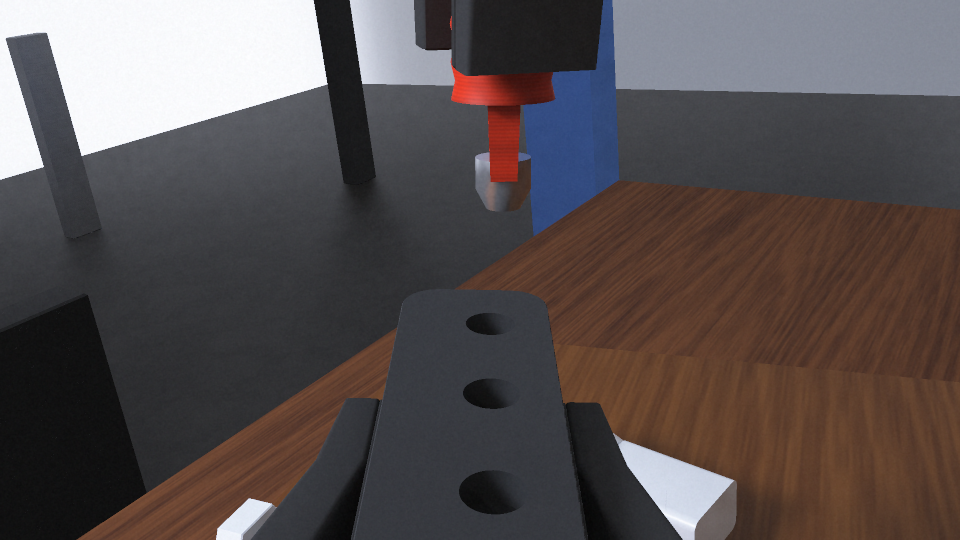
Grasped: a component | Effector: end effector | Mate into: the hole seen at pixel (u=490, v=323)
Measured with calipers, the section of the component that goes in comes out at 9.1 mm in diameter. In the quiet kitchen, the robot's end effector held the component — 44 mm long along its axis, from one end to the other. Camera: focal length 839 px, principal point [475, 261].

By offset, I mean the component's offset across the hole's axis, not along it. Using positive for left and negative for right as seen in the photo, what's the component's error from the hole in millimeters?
-1.6 mm

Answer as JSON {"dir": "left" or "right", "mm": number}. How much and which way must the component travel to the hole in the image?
{"dir": "left", "mm": 1.6}

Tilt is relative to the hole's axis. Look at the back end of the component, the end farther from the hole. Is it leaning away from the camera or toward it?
Away

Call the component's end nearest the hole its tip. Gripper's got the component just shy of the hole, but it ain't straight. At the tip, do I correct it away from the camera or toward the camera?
Away

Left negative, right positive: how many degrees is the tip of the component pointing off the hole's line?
2°

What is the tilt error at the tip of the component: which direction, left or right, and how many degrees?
Right, 2°

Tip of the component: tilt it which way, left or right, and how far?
2° to the left

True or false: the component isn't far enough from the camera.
True

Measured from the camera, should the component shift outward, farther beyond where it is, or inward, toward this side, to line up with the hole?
Outward

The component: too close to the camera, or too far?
Too close
